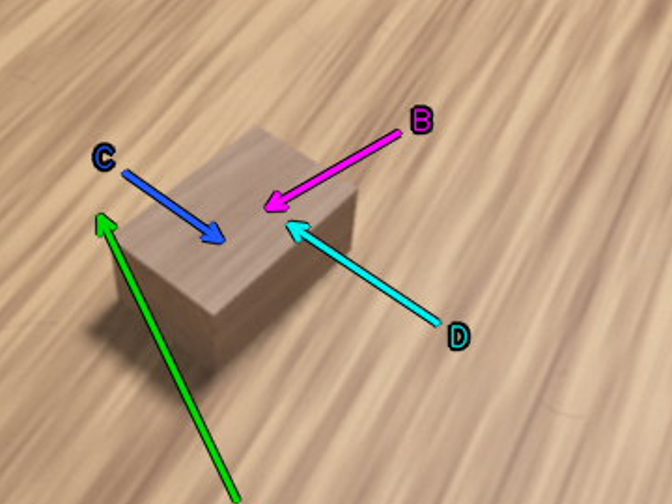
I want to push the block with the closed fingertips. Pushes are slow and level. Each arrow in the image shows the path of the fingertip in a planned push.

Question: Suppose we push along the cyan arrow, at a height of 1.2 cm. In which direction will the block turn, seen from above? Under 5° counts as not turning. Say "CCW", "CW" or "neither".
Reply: CCW
